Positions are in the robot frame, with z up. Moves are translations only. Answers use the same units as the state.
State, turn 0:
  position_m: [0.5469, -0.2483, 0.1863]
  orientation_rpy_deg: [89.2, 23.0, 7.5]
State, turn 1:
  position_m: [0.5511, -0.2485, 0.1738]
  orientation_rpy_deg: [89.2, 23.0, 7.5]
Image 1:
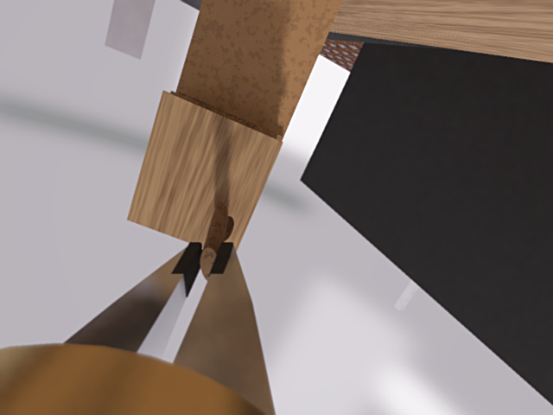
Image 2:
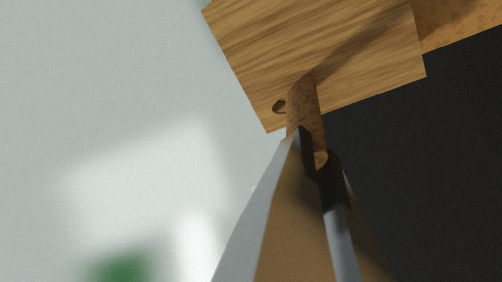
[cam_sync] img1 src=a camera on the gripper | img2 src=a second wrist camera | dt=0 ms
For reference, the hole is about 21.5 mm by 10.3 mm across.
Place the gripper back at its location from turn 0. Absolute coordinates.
[0.5469, -0.2483, 0.1863]
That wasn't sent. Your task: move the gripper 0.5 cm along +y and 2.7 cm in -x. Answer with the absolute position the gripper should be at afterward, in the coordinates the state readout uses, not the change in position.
[0.5241, -0.2435, 0.1738]
